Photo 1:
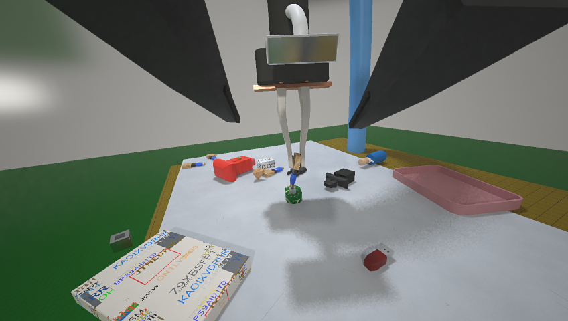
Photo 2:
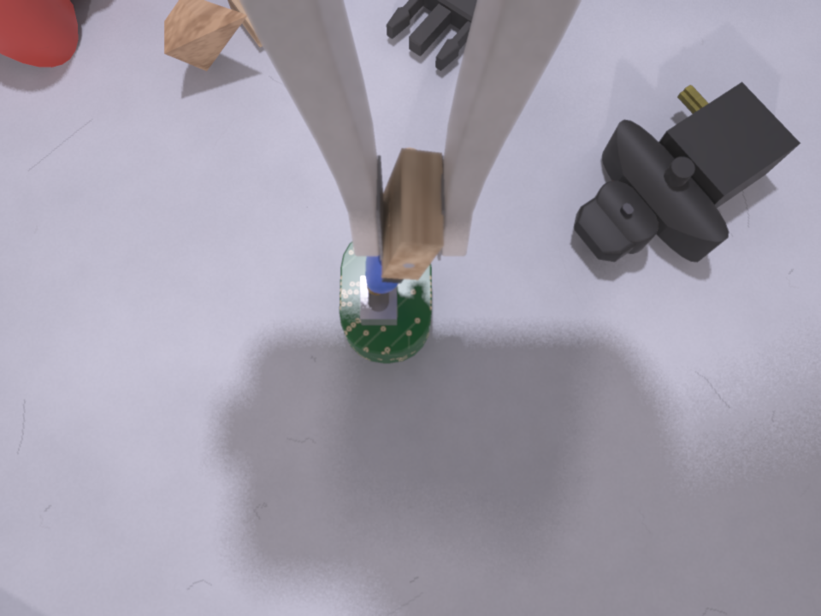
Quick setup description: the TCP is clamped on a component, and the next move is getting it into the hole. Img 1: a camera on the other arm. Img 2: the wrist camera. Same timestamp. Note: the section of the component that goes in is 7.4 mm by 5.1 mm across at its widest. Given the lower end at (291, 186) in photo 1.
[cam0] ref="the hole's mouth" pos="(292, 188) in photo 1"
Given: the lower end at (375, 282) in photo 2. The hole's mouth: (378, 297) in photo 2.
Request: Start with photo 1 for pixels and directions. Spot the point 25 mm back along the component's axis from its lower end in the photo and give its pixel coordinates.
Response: (294, 171)
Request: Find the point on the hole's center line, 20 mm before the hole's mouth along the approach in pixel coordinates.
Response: (291, 176)
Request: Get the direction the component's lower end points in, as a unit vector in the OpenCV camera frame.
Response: [-0.17, 0.94, 0.28]
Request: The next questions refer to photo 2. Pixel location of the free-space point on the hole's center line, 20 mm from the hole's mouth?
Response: (374, 272)
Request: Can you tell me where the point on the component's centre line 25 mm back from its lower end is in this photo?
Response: (394, 247)
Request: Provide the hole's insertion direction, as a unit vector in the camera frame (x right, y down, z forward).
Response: [0.00, 0.28, 0.96]
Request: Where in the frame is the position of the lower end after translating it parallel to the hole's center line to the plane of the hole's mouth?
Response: (375, 284)
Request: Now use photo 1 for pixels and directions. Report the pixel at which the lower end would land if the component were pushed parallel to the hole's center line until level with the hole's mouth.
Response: (291, 187)
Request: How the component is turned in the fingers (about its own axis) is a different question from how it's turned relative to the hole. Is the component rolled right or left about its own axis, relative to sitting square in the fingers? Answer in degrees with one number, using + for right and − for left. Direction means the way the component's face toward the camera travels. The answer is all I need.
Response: 0.1
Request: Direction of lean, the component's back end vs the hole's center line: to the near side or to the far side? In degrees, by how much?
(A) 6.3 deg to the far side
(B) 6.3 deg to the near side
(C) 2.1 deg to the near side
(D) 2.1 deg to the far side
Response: D
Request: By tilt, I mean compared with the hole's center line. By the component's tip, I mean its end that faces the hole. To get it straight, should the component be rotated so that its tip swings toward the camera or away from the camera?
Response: Away from the camera
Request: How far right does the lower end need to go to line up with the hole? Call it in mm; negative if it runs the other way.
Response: 1.1
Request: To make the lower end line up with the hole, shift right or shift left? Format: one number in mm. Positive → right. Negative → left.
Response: 1.1
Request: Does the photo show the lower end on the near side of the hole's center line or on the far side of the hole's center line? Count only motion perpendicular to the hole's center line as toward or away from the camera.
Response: far side
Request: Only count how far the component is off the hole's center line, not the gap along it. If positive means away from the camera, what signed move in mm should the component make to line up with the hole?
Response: -3.5 mm
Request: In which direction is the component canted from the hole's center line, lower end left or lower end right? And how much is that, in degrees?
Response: left, 12.8 deg
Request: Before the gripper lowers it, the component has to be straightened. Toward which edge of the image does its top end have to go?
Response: Left
